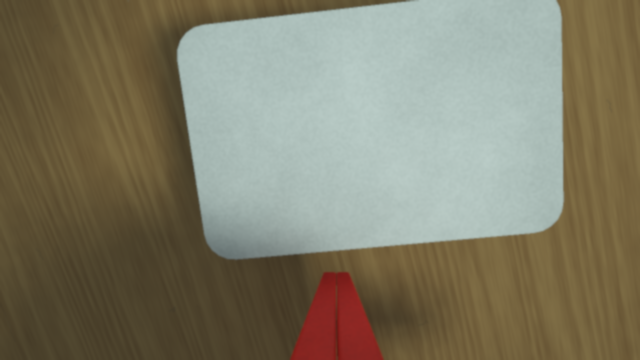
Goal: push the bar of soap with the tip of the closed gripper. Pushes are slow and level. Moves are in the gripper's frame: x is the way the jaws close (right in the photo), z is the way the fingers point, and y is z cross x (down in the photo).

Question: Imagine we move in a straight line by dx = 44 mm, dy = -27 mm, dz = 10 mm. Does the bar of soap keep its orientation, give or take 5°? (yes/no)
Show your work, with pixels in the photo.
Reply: The push goes from (336, 294) to (508, 187).
In the photo, it goes mostly right.
The center of mass is at (369, 127).
The push's line passes below the center of mass.
Pushing right, below the center of mass, turns it counterclockwise.
Answer: no
